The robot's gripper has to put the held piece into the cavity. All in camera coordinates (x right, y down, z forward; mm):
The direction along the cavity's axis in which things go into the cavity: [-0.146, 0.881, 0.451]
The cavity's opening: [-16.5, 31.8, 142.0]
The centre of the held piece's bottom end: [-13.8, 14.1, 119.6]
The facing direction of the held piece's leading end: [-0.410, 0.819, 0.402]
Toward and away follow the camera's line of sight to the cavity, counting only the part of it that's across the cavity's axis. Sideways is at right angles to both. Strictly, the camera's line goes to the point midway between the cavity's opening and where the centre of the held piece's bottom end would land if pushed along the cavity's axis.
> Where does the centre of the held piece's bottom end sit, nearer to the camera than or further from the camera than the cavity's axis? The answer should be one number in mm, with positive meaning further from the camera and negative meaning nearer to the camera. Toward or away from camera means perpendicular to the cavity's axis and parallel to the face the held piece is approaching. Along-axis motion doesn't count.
-11.8

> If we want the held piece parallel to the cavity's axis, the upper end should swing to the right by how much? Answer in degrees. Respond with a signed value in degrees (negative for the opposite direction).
-15.8

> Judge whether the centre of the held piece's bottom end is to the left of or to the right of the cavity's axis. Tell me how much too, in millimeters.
left, 1.4 mm

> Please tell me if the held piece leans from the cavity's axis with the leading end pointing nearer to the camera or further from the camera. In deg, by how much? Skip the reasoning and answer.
nearer, 0.4°
